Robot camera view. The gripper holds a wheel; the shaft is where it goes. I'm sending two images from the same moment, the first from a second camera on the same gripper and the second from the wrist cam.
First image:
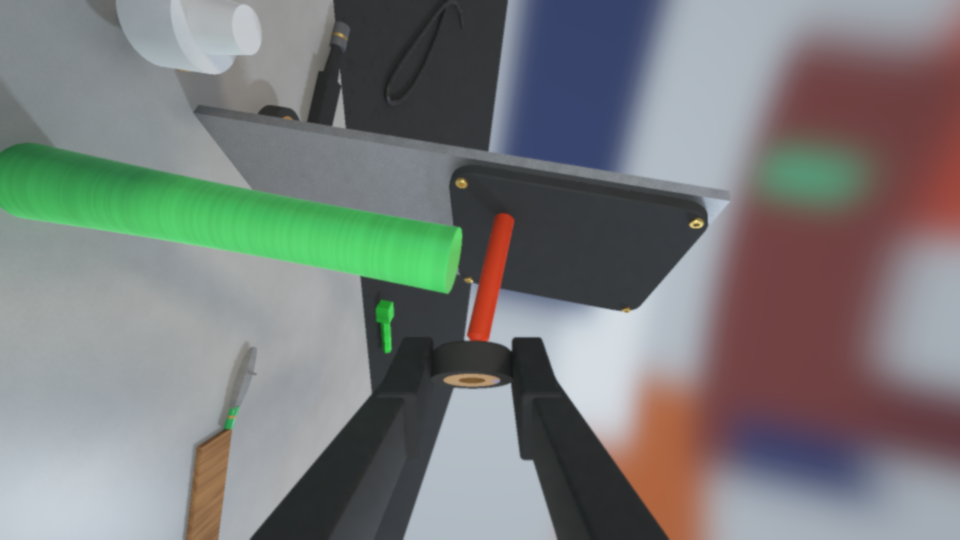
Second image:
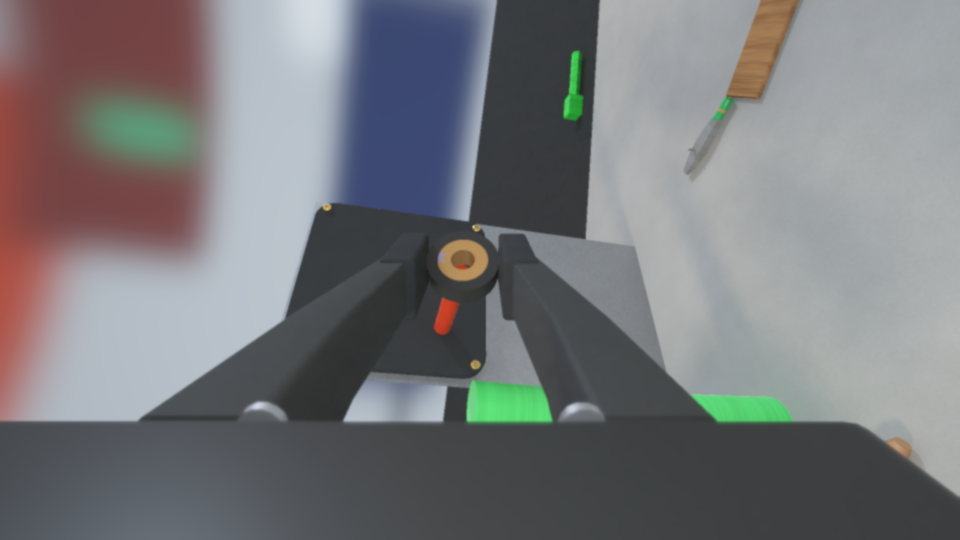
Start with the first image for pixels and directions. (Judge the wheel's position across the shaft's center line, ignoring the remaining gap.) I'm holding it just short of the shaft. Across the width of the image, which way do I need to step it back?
To the right.

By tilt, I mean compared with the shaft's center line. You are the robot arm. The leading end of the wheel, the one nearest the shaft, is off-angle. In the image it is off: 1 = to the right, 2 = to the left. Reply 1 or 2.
2

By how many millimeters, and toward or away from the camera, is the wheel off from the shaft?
5.1 mm toward the camera.

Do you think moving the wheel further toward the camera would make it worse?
Yes
